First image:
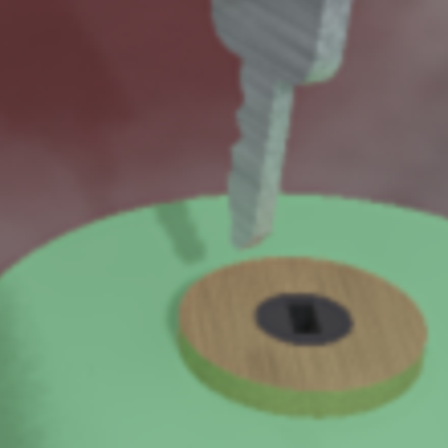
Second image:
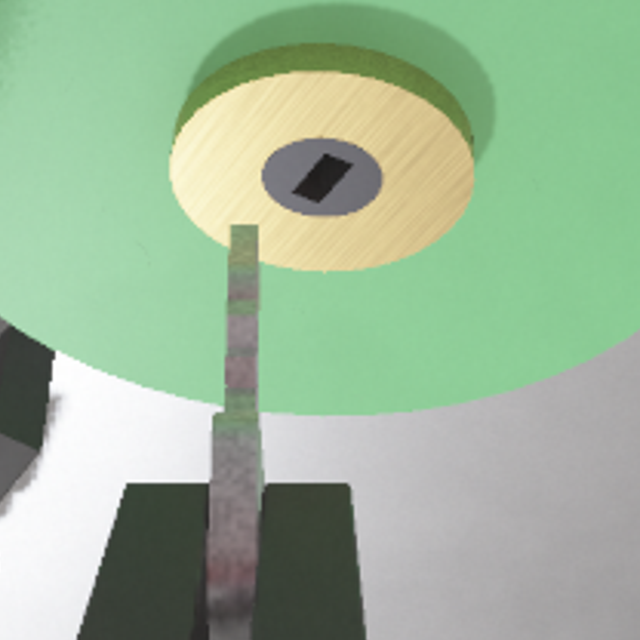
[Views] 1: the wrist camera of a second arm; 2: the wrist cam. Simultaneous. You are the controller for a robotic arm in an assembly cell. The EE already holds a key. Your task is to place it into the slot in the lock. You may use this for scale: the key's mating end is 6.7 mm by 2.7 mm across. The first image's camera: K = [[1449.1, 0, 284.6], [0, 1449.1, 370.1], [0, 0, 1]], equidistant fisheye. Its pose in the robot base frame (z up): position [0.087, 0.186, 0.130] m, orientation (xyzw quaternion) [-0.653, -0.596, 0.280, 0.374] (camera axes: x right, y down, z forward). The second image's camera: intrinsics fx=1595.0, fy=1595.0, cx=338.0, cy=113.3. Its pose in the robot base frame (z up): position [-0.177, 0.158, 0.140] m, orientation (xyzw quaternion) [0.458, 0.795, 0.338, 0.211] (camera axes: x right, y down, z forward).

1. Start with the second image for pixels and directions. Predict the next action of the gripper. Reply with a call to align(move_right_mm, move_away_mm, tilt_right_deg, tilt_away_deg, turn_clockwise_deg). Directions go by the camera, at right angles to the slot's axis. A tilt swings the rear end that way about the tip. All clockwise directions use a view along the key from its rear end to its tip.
align(7.5, 3.8, -3, -1, 30)
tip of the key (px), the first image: (243, 244)
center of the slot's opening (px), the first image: (303, 318)
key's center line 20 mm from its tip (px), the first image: (264, 95)
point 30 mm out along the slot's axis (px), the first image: (325, 102)
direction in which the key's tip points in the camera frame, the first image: [-0.14, 0.82, 0.55]
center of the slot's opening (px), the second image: (322, 178)
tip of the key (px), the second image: (244, 231)
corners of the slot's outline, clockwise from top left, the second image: (325, 152), (354, 164), (319, 203), (291, 192)
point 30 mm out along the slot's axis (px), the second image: (311, 426)
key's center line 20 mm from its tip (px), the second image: (241, 409)
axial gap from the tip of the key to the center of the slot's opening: 10.7 mm
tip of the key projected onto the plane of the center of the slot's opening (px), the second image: (251, 149)
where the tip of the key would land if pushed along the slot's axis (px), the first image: (237, 318)
